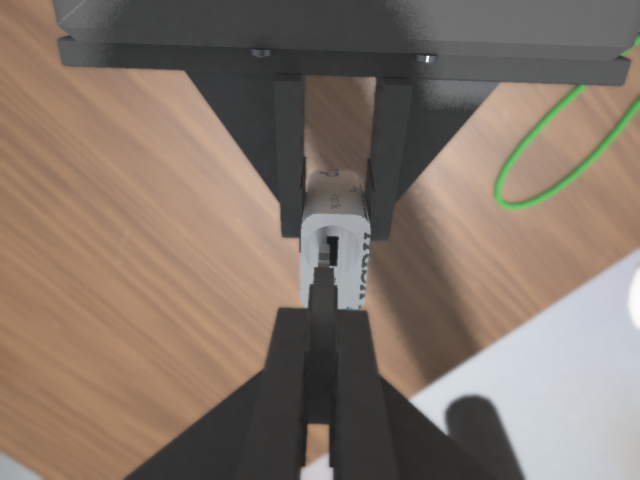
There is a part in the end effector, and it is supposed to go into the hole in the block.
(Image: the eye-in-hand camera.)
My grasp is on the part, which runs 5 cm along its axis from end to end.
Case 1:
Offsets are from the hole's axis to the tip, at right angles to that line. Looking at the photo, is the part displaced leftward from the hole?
Yes
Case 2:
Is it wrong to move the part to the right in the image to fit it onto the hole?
No
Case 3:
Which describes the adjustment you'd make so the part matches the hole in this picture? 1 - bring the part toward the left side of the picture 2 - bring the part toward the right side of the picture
2
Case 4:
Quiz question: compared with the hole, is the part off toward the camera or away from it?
Toward it
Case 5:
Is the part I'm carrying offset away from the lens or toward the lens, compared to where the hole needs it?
It's offset toward the lens.
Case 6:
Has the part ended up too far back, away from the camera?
No
